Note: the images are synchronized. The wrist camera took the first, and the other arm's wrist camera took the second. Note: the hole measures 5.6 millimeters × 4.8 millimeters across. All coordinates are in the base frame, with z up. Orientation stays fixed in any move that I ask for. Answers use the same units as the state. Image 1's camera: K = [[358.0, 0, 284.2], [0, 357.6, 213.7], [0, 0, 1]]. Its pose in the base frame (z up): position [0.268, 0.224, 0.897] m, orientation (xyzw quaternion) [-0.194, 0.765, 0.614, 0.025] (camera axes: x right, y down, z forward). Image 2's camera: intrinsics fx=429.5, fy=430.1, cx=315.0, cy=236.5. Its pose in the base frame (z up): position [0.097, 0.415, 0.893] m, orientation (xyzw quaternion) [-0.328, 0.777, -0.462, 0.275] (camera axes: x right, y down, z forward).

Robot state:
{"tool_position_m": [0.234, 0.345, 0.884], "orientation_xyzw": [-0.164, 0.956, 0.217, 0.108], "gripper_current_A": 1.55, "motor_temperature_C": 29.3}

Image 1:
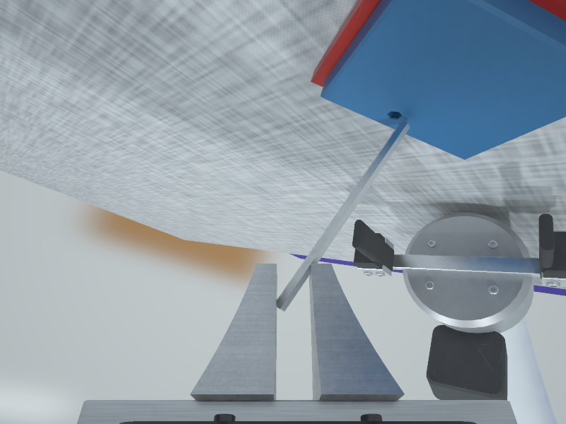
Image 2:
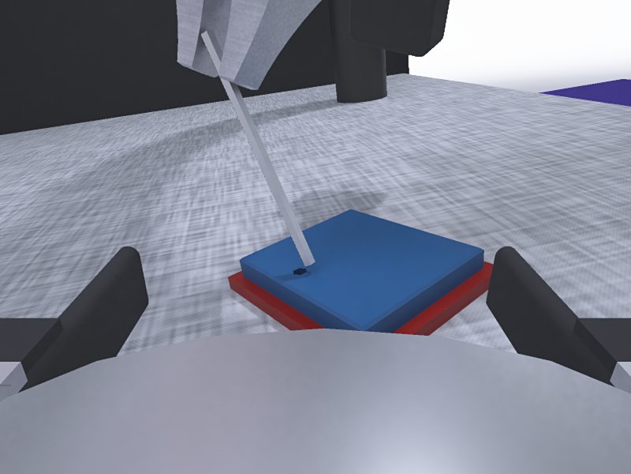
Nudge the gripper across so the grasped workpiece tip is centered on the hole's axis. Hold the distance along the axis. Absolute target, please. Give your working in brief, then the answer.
Now at [0.234, 0.345, 0.884]
Move by [0.004, 0.002, 0.000]
x: 0.234 + 0.004 = 0.238
y: 0.345 + 0.002 = 0.347
z: 0.884 + 0.000 = 0.884
Answer: [0.238, 0.347, 0.884]
